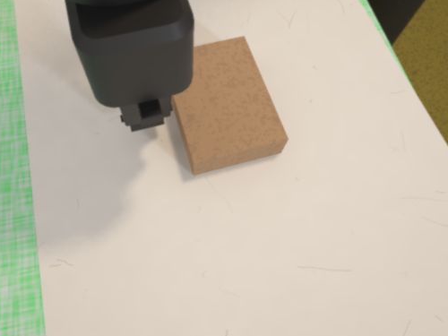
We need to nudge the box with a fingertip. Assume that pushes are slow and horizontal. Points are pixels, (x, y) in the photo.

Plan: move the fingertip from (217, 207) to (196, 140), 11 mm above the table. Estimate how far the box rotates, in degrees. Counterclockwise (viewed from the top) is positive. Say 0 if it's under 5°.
-11

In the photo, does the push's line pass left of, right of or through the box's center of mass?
Left of it

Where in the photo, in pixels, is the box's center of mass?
(219, 102)

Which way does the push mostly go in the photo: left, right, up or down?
up
